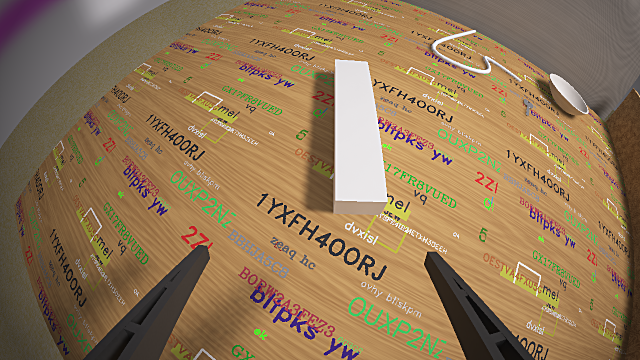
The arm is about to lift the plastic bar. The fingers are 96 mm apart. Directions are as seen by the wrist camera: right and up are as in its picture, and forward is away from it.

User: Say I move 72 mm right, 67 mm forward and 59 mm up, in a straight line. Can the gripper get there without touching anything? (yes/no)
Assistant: yes

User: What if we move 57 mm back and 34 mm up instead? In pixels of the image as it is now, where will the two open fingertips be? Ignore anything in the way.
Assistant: [107, 172] and [525, 183]

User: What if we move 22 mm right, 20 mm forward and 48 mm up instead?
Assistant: [264, 146] and [450, 154]

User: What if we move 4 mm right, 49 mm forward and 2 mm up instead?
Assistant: [247, 228] and [400, 232]

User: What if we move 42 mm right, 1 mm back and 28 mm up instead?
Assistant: [301, 188] and [501, 192]

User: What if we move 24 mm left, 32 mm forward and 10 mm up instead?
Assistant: [194, 218] and [362, 226]

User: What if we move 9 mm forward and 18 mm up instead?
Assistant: [214, 209] and [420, 215]

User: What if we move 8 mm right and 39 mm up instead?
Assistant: [223, 164] and [445, 170]
